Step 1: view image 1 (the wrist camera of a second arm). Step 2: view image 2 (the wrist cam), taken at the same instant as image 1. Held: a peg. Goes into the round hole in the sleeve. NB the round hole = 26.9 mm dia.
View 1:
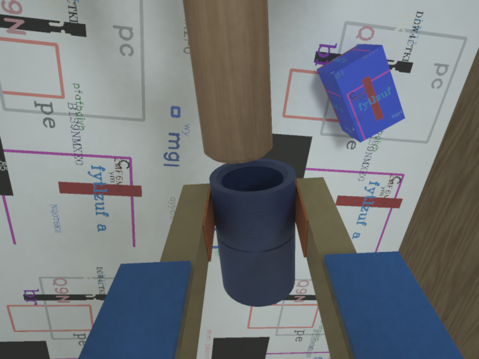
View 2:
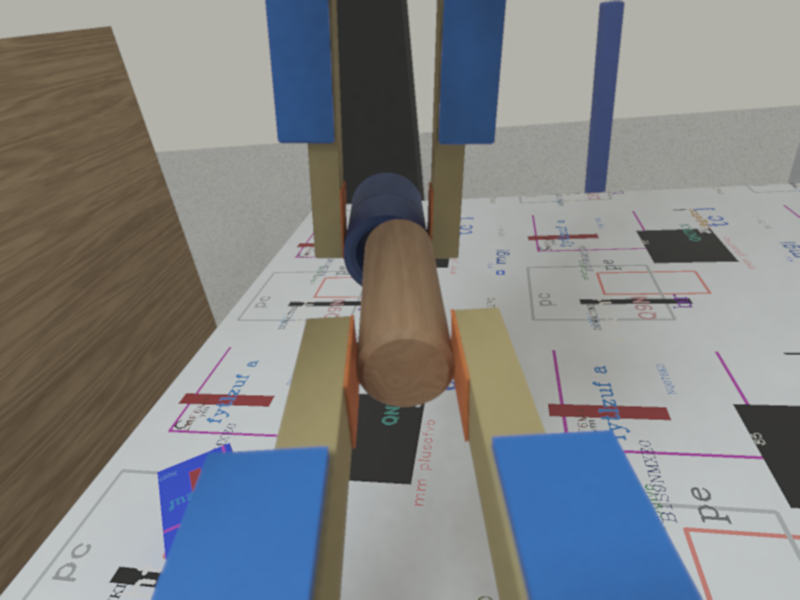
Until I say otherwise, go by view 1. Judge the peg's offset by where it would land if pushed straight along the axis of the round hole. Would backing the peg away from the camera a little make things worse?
No
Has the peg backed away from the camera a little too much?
No
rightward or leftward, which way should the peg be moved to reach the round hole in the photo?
rightward
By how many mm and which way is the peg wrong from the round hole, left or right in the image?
5 mm left
